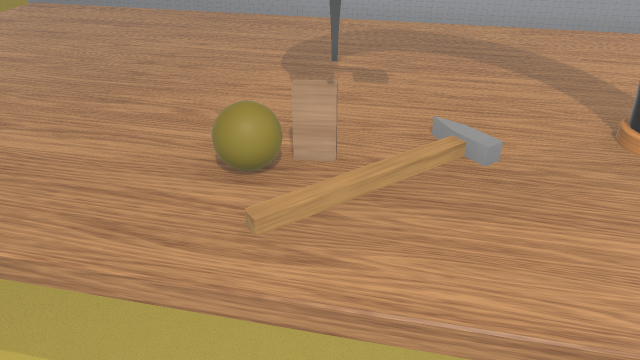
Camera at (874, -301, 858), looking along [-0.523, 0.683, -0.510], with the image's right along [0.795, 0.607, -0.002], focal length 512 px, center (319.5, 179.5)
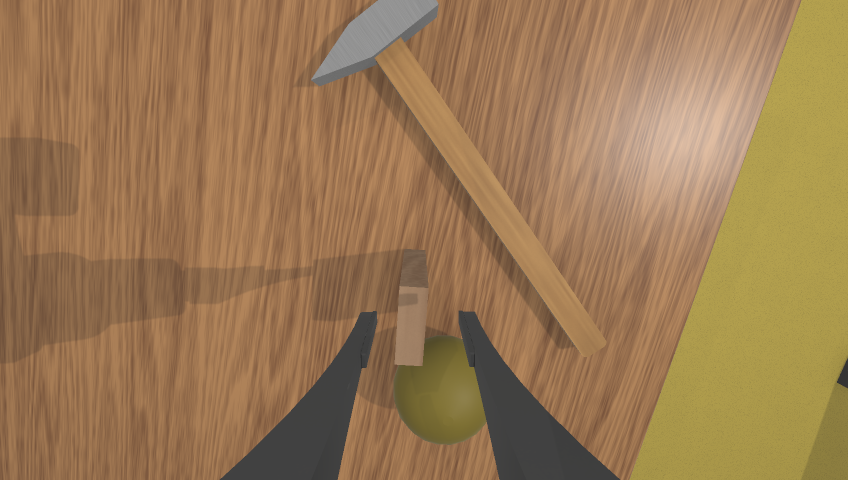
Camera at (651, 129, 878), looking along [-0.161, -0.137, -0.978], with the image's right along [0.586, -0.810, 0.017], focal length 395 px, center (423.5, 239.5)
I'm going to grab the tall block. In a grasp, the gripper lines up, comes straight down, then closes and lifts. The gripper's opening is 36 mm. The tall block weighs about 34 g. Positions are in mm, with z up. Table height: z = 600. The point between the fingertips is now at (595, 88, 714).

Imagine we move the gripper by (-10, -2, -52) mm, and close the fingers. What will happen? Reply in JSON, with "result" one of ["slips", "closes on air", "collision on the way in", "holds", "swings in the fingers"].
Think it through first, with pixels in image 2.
Open fingertips: (379, 296) and (441, 296)
Their height above the table: 62 mm
Way in: clear.
The fingers overlap it by 21 mm from their tips.
Width at the pads: 15 mm
Once gripped, the pads press on it head-on.
Weight: about 34 g
Center of mass: (412, 299), 9 mm horizontally from the middle of where it's gripped
The pads can hold that.
Answer: {"result": "holds"}

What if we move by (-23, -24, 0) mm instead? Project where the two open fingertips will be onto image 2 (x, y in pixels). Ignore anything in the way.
(392, 383) and (470, 382)

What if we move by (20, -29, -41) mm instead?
(450, 287) and (516, 287)
